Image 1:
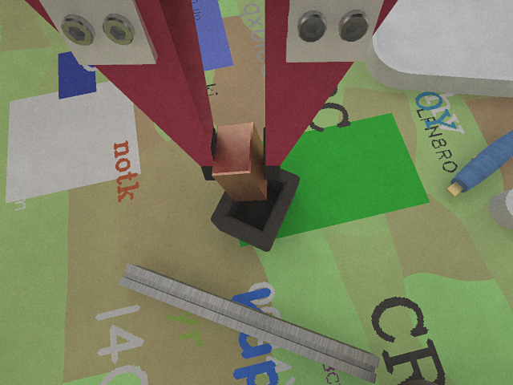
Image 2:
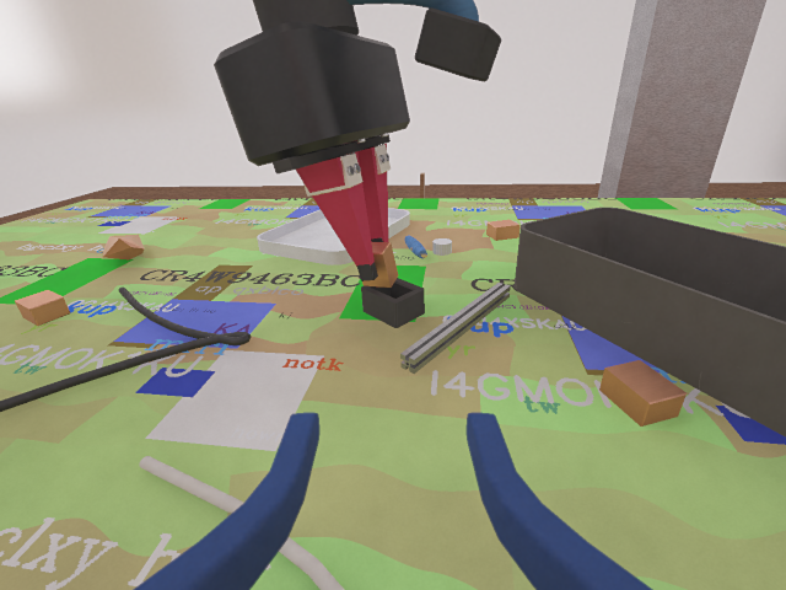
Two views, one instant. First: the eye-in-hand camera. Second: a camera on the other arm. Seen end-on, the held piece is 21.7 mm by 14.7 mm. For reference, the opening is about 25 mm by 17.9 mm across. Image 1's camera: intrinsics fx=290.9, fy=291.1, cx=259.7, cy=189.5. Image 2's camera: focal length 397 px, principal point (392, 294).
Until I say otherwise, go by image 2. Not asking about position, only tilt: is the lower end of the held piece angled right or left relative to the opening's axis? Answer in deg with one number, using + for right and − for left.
10

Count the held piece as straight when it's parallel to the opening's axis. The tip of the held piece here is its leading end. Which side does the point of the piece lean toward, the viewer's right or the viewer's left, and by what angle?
The viewer's right, 10°

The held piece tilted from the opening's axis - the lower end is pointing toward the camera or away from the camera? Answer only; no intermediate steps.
Away

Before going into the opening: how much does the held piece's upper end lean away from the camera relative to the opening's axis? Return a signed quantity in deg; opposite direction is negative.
-9

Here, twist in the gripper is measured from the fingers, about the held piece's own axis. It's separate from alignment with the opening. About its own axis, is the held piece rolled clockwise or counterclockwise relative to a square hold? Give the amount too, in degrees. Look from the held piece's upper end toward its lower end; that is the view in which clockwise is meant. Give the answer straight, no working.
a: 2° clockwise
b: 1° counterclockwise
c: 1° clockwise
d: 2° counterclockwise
a

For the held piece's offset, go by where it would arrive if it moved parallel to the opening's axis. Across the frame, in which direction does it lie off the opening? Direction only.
left

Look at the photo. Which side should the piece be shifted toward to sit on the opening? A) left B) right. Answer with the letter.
B

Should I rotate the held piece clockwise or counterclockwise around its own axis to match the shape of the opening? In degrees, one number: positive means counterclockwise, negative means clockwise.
-23

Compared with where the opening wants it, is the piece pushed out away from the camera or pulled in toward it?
Pushed out
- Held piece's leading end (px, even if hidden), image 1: (251, 179)
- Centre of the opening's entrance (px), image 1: (256, 198)
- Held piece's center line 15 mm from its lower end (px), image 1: (242, 163)
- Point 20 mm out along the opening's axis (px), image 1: (254, 184)
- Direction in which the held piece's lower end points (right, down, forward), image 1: [0.23, 0.38, 0.89]
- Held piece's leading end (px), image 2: (381, 281)
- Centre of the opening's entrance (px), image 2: (392, 288)
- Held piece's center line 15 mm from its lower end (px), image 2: (376, 263)
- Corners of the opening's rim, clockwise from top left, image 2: (371, 287), (389, 279), (413, 289), (395, 297)
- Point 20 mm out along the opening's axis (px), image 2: (391, 262)
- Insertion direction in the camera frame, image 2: [0.04, 0.89, 0.45]
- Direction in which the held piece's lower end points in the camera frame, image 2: [0.20, 0.79, 0.58]
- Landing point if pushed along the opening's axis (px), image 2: (381, 287)
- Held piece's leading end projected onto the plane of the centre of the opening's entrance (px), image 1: (252, 182)
